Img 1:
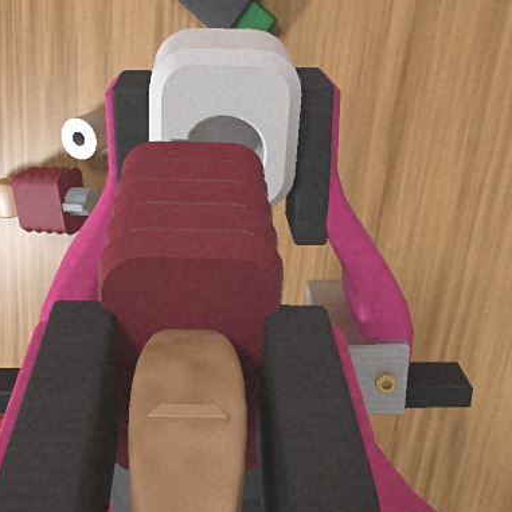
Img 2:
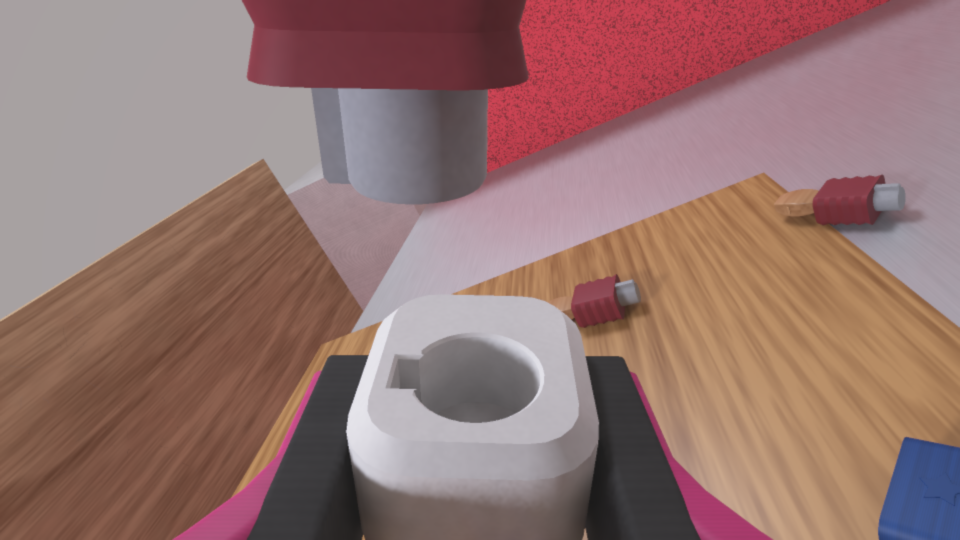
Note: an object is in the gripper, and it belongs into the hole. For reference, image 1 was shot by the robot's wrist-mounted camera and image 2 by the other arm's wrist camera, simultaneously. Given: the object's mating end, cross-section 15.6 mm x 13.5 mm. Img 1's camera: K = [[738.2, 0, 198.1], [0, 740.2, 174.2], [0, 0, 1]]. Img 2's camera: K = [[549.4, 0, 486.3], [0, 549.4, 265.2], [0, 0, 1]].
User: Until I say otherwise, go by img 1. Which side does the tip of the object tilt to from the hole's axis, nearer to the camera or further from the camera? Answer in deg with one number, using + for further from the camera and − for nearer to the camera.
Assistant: 0
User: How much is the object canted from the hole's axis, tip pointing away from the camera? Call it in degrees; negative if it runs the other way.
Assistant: 0
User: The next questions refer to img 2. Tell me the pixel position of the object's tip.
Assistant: [418, 179]
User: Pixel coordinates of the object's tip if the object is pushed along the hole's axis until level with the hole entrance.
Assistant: [428, 368]
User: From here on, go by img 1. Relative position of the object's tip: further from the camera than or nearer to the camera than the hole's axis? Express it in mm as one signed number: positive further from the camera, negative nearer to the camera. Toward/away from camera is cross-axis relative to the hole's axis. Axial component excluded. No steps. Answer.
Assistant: -0.9
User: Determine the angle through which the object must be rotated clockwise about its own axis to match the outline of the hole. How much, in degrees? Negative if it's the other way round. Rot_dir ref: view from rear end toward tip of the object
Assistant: 0
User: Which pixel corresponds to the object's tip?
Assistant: [192, 207]
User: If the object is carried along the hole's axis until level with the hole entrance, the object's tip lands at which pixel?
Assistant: [193, 151]
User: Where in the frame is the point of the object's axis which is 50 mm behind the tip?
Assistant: [187, 435]
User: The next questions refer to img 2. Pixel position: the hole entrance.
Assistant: [476, 372]
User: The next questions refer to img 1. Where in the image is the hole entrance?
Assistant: [223, 154]
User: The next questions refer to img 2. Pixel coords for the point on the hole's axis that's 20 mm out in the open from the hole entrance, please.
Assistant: [476, 219]
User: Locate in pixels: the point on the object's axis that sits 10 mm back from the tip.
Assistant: [413, 73]
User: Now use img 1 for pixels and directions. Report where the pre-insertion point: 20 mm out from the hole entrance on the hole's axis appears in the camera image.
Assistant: [227, 200]
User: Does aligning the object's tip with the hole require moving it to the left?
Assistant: No
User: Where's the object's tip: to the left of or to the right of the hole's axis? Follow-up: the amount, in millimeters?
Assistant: Left, 5.7 mm
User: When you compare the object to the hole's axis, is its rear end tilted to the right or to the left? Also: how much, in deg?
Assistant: 0°
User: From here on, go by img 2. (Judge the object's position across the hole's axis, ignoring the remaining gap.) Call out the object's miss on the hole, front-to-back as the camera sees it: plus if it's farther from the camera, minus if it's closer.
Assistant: +1.2 mm
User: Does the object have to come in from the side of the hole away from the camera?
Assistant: Yes
